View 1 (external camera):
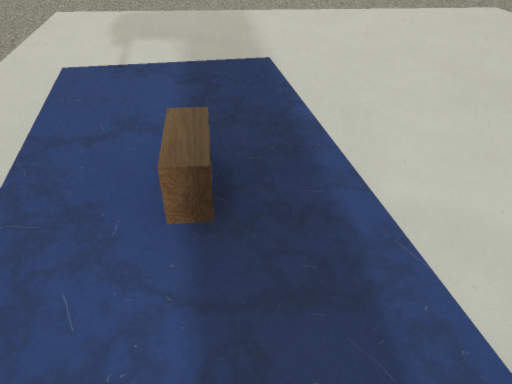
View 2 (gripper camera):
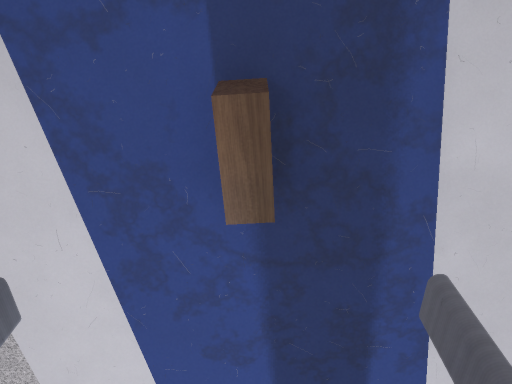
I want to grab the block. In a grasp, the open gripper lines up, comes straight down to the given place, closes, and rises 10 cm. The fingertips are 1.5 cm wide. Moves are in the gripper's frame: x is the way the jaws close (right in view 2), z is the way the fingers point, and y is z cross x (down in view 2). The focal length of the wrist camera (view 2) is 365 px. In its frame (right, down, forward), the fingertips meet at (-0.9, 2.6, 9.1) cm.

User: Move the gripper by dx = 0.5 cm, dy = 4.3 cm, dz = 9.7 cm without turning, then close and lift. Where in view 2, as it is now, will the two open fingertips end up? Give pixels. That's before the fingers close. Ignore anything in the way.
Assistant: (156, 231) and (342, 230)

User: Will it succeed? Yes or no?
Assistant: No

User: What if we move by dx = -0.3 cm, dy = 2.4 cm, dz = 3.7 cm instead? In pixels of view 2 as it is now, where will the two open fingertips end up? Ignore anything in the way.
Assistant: (87, 275) and (360, 273)

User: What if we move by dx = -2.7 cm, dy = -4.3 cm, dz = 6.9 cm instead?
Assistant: (18, 75) and (293, 73)
